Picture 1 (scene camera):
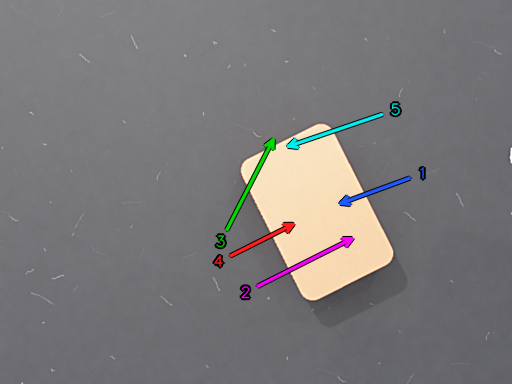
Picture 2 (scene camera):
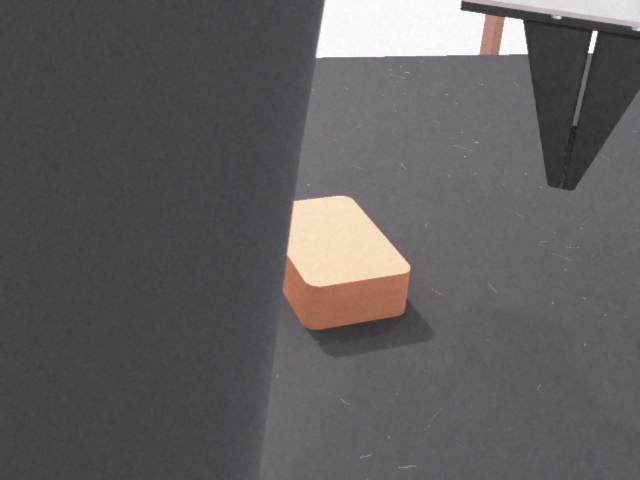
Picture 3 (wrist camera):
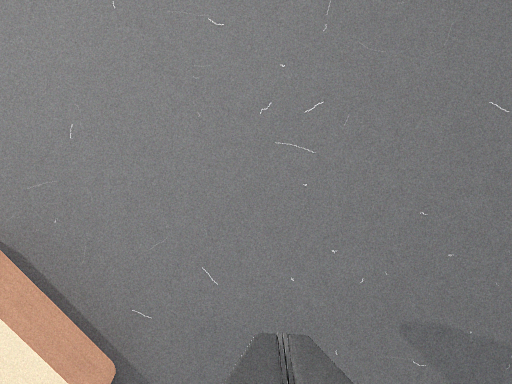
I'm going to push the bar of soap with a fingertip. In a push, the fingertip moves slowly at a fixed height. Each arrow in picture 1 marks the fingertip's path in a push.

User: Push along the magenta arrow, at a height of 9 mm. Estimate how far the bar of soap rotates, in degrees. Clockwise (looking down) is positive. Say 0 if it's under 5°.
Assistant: -44
